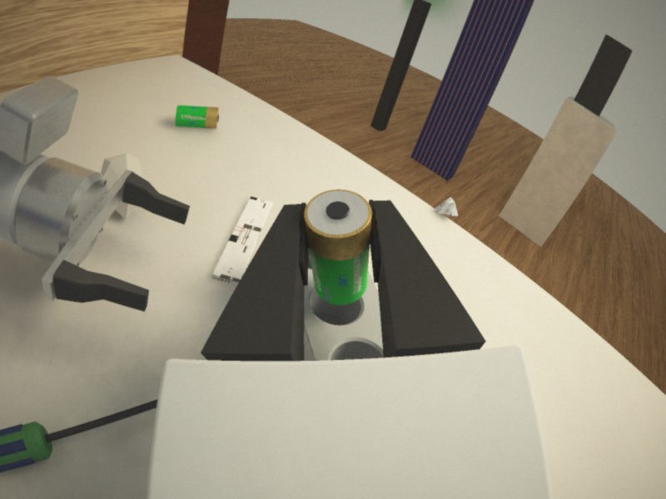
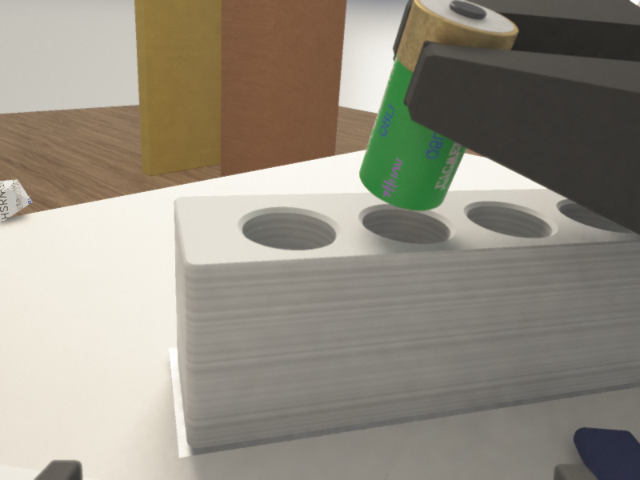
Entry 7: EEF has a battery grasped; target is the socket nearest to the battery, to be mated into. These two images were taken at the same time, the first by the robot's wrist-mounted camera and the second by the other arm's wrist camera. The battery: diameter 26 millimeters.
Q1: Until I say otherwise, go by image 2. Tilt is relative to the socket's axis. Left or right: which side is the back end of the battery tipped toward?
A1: Right
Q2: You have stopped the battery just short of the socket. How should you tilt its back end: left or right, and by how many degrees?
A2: Left, 10°
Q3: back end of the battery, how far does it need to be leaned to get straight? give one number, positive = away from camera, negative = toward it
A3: +11°
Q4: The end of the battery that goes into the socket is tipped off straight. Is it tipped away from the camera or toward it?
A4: away
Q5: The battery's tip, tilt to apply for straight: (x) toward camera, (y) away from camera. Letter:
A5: x
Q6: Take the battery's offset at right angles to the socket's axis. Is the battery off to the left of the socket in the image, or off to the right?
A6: It's off to the left.
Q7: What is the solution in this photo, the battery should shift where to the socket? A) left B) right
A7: B
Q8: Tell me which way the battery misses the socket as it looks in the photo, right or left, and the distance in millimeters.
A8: Left, 3.3 millimeters
